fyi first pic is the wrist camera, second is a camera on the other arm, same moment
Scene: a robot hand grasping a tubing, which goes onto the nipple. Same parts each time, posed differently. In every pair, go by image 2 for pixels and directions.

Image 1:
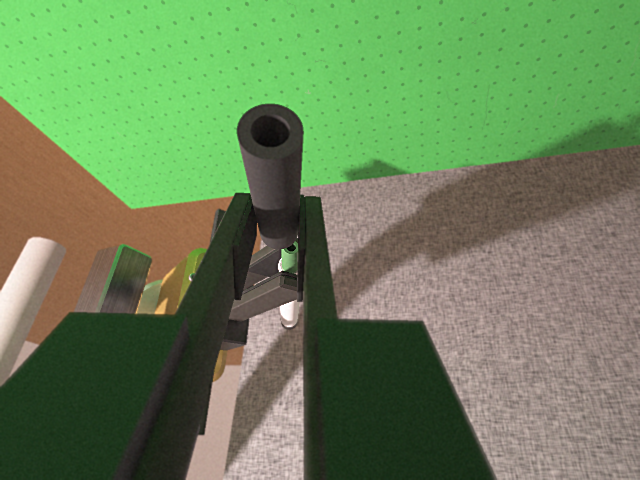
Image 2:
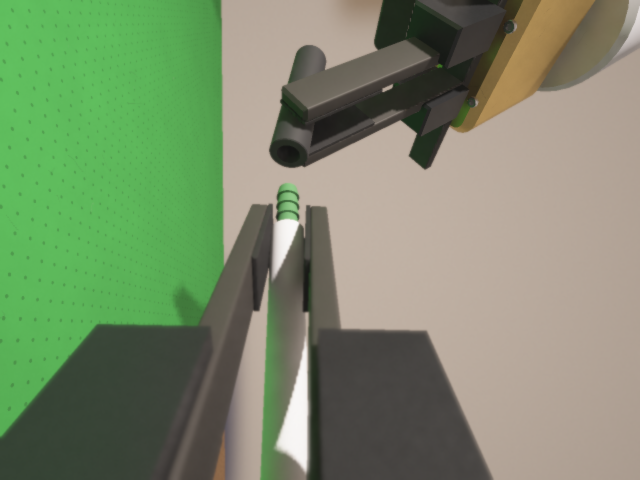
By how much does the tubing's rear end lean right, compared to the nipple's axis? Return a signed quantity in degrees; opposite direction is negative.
9
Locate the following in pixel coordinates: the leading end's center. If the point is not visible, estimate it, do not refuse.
(288, 154)
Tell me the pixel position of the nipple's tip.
(288, 188)
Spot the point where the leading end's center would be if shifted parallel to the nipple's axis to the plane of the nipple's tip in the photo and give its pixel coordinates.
(288, 179)

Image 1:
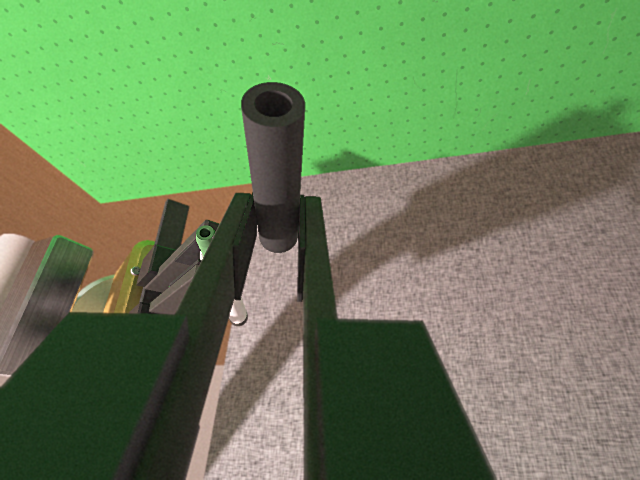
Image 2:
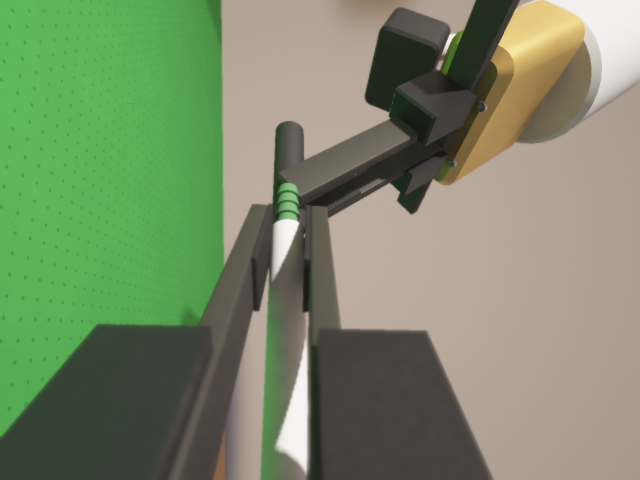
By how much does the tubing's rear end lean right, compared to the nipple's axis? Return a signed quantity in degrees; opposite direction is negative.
0
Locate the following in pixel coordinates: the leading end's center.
(288, 231)
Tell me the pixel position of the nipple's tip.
(288, 188)
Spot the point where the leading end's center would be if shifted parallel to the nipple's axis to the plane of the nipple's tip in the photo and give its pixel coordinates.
(288, 231)

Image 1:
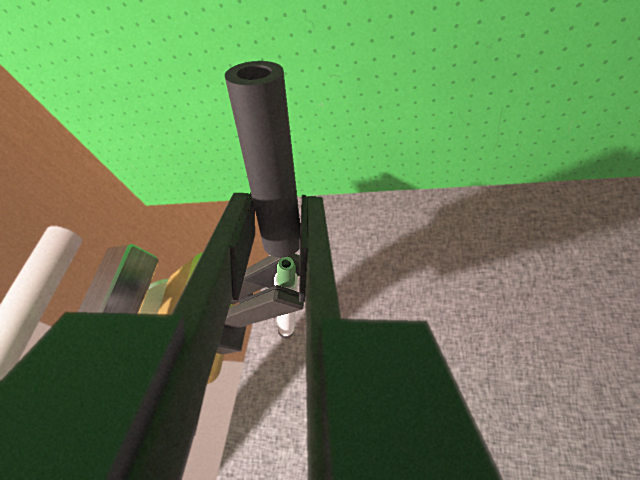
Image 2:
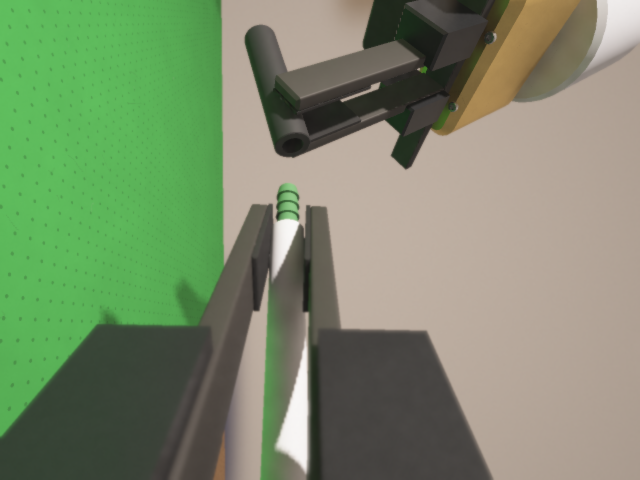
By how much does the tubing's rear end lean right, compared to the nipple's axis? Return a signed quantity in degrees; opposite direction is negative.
-14
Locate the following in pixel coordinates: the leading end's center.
(292, 145)
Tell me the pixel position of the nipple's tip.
(288, 188)
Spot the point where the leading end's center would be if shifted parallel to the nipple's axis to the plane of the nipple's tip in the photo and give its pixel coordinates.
(292, 187)

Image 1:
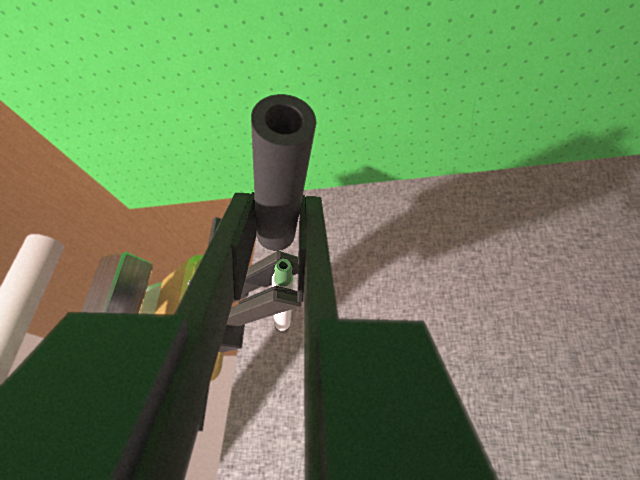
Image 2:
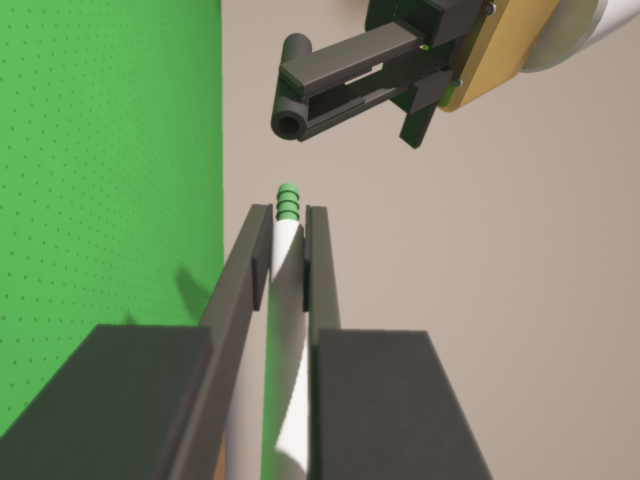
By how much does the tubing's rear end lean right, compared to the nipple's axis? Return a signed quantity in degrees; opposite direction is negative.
4
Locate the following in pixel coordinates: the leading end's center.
(288, 126)
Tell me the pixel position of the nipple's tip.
(288, 188)
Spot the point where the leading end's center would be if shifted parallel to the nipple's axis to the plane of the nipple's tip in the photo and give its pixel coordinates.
(288, 183)
